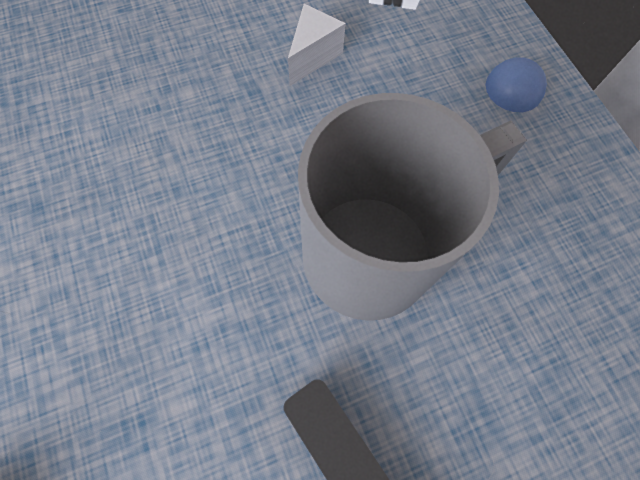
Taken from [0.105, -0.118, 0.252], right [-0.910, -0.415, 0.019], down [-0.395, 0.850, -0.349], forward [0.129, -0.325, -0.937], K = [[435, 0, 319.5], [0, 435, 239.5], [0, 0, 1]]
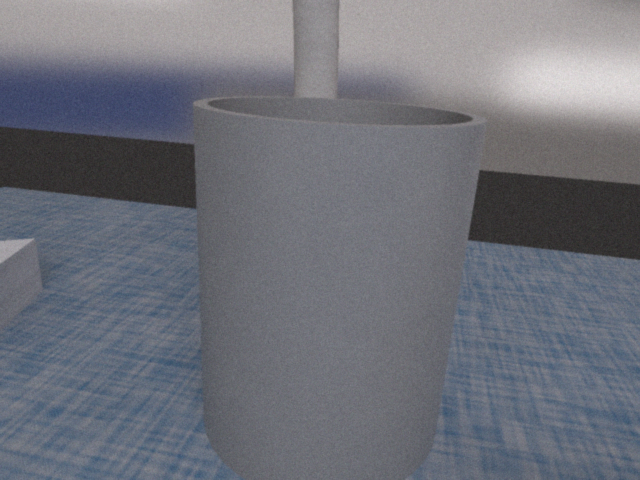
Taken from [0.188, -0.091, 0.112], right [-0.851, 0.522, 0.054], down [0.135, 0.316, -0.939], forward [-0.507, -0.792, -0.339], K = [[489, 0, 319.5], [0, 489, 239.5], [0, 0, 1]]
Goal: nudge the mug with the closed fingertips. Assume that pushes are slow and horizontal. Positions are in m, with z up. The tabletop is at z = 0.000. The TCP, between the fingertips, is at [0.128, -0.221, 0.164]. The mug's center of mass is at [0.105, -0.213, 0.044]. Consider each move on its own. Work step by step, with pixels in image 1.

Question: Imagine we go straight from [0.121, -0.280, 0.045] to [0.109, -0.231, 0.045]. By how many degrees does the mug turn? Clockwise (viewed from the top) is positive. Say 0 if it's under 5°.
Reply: Center of mass: [387, 224]
Path: [406, 114] to [393, 192]
The line of the push goes through the center of mass.
That leaves almost no lever to turn it.
Answer: 0

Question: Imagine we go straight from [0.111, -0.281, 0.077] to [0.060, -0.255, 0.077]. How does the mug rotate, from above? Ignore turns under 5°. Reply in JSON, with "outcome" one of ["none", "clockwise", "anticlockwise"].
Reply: Center of mass: [387, 224]
Path: [437, 79] to [522, 159]
Looking along the push, its line passes 0.058 m left of the center of mass.
Pushing on the left turns it clockwise.
Answer: {"outcome": "clockwise"}
